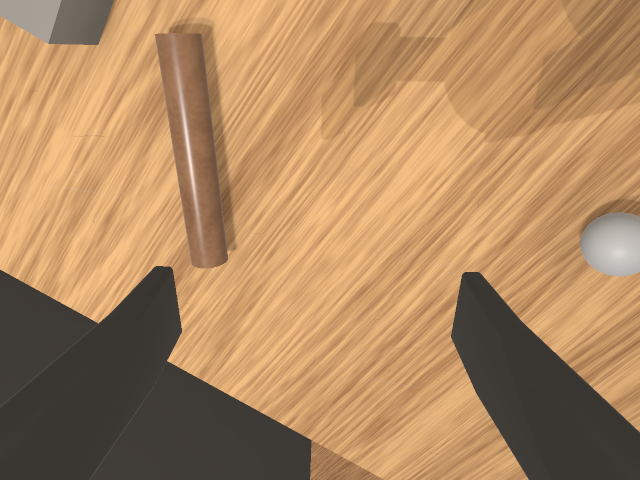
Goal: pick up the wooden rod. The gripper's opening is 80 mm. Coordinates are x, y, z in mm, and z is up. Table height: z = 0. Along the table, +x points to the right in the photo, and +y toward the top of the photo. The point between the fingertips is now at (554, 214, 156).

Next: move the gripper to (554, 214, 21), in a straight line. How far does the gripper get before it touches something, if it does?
All the way

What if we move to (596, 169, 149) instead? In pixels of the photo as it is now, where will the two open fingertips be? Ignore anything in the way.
(322, 401) and (553, 406)

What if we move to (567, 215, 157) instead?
(219, 302) and (503, 308)

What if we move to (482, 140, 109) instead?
(78, 380) and (249, 383)

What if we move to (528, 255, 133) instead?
(95, 143) and (365, 148)
